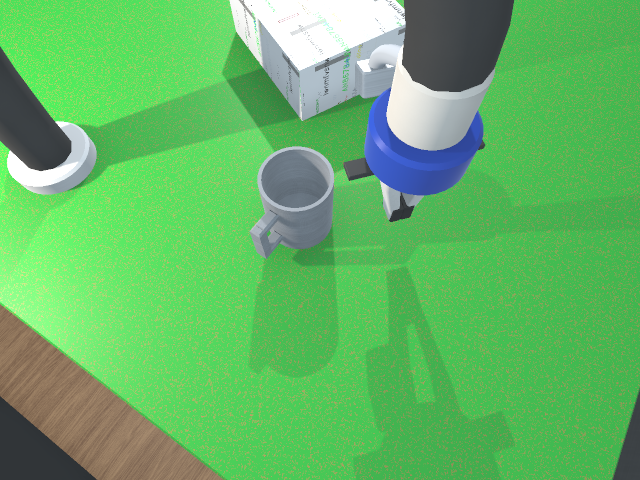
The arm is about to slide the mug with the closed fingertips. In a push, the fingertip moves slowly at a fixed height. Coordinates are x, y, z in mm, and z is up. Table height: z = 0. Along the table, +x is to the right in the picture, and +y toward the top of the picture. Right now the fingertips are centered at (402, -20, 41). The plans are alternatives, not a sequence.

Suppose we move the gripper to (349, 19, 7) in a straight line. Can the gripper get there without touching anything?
No.

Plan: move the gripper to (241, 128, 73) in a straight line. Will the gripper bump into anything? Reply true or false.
false

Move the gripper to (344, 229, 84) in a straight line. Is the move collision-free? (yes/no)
no

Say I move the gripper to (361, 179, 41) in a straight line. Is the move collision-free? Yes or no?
No

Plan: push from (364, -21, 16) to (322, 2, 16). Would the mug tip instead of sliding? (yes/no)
no

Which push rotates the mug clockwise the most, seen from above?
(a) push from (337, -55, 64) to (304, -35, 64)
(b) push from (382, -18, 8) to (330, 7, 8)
(a)

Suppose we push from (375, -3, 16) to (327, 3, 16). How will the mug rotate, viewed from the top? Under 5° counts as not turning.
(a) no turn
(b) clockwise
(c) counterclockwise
c

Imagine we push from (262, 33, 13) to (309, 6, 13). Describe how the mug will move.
It slides, and turns clockwise by about 45° (seen from above).

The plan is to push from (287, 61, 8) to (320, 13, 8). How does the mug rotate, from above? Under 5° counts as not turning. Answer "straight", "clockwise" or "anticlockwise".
clockwise
